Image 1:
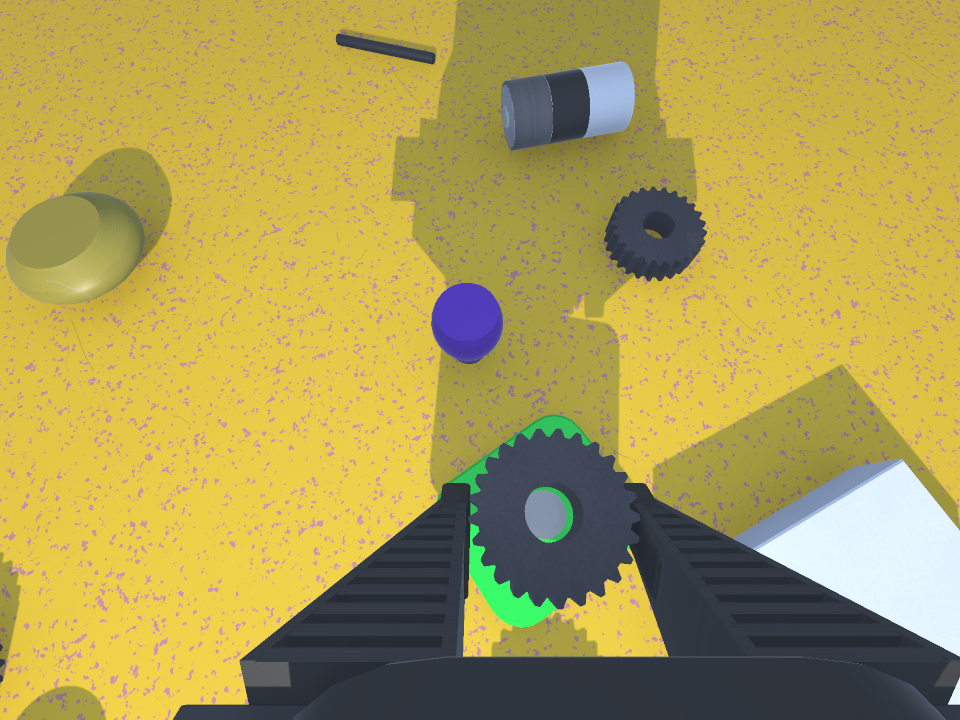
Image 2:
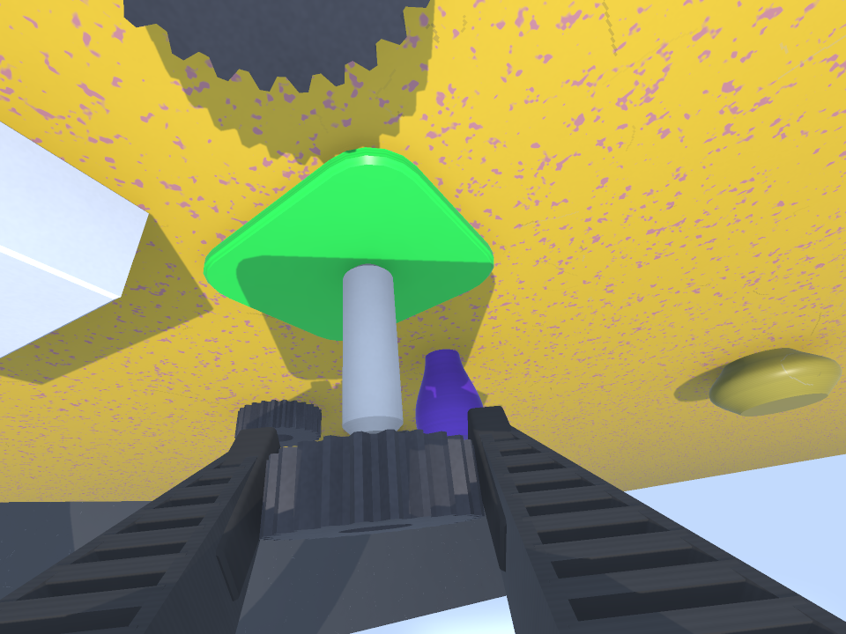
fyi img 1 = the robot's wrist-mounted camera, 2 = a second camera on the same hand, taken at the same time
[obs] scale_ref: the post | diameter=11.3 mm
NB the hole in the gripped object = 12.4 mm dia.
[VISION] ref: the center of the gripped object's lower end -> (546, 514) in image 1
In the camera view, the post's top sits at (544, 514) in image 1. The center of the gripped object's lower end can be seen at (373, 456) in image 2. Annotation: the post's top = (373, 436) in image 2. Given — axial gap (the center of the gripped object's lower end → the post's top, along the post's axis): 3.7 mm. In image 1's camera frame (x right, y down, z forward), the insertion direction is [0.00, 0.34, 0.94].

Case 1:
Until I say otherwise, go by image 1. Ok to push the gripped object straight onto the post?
Yes. It's lined up and straight, so guide it straight on.

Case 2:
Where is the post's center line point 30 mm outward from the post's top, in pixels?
(566, 509)

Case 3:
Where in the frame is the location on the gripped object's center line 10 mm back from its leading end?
(553, 513)

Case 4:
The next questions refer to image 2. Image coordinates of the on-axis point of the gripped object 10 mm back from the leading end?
(375, 518)

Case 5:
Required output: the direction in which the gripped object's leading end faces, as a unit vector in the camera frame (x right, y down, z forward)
[-0.10, -0.86, 0.50]

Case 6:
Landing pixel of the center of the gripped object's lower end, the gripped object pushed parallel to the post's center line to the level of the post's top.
(373, 435)

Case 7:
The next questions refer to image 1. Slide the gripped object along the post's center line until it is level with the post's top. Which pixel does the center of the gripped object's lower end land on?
(544, 514)
